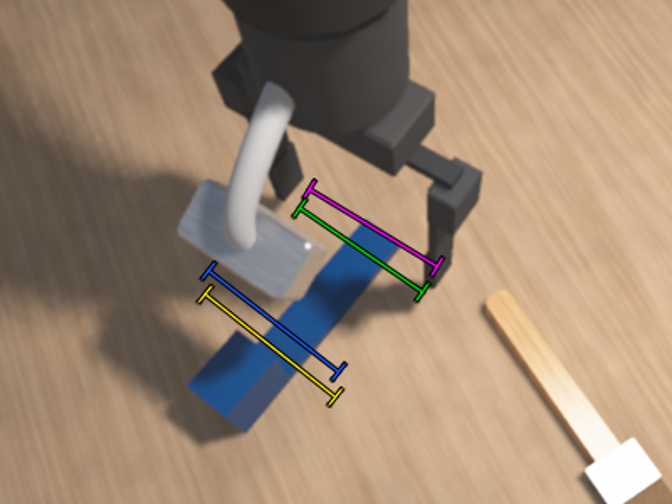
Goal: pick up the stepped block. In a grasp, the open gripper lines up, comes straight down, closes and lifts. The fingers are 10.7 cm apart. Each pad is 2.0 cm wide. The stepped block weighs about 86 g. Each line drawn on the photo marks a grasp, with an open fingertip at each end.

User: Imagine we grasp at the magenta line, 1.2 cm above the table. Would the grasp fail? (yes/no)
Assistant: yes
